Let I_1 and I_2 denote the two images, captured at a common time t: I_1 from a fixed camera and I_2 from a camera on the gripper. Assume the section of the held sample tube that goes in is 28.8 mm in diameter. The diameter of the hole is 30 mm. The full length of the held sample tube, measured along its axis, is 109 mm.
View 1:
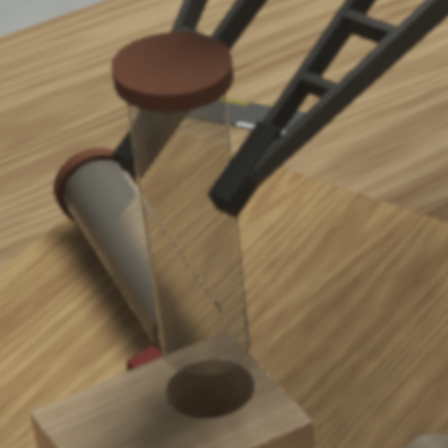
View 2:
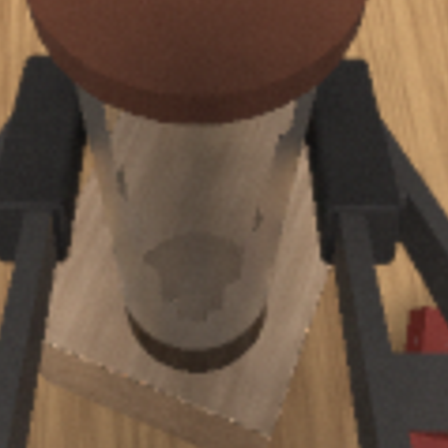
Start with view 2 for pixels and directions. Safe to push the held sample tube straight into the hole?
Yes. It's lined up and straight, so push it straight in.
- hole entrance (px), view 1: (210, 388)
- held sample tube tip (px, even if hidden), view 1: (206, 349)
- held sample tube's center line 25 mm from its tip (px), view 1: (199, 289)
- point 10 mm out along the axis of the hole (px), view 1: (207, 366)
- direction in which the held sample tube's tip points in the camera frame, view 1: [-0.02, 0.74, 0.67]
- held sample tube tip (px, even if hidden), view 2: (195, 276)
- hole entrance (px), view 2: (196, 300)
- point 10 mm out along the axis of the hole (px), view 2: (197, 286)
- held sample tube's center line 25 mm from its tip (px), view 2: (195, 232)
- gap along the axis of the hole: 17.5 mm
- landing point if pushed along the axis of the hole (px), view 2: (195, 301)
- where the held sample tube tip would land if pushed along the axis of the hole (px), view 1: (211, 388)
